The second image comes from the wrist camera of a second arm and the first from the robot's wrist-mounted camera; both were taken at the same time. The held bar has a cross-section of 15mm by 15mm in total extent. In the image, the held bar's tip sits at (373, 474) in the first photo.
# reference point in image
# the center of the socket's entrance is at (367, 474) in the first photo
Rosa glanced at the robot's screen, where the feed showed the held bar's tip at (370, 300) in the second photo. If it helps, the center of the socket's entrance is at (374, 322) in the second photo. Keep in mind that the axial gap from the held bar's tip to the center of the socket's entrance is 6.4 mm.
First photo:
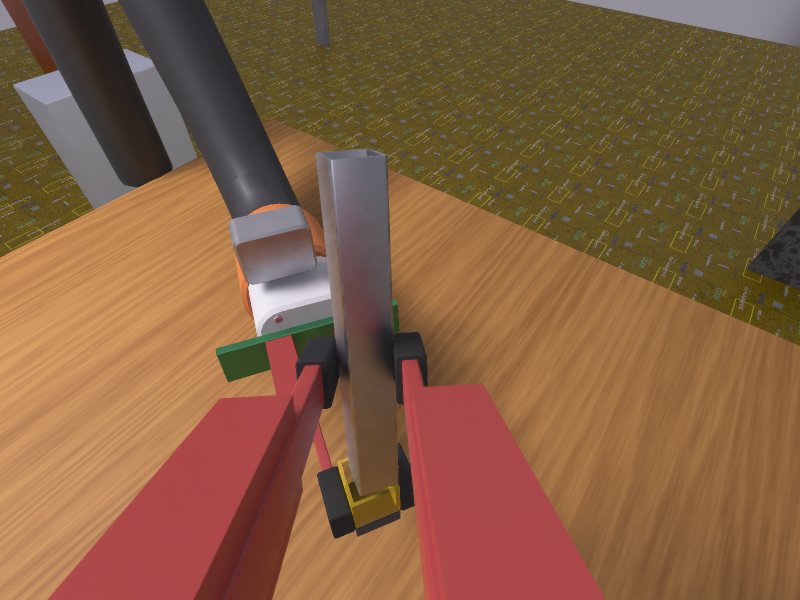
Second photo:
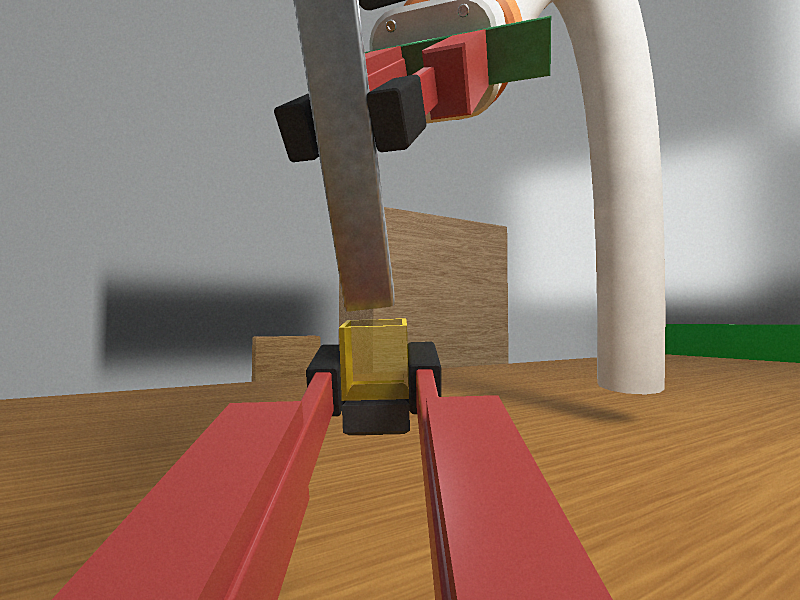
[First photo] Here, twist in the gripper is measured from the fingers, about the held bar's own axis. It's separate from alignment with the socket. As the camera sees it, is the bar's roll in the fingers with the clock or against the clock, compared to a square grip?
against the clock
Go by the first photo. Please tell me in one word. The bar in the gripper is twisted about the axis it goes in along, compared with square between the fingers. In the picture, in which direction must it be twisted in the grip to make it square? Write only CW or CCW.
CW
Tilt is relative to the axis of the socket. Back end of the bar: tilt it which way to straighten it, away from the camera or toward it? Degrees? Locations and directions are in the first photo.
Toward the camera, 16.0°
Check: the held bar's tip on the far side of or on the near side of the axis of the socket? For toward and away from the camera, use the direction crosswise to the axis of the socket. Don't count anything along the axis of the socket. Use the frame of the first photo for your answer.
near side
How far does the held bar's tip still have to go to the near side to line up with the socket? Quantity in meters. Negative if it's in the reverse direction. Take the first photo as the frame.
-0.0034
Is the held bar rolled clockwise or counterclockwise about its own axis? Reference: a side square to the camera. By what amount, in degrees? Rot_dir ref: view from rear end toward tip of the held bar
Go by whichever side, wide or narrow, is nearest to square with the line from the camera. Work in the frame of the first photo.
counterclockwise, 15.4°
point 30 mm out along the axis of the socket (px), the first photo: (363, 434)
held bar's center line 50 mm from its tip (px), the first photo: (365, 363)
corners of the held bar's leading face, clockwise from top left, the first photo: (348, 465), (385, 453), (399, 483), (360, 497)
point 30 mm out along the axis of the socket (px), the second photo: (371, 223)
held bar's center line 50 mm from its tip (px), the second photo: (346, 129)
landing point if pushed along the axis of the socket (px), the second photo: (371, 321)
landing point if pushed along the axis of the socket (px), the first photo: (374, 482)
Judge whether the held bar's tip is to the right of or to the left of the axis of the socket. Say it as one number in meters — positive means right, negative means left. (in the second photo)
-0.0011
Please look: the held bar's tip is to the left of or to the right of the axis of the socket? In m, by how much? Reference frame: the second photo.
left, 0.0011 m
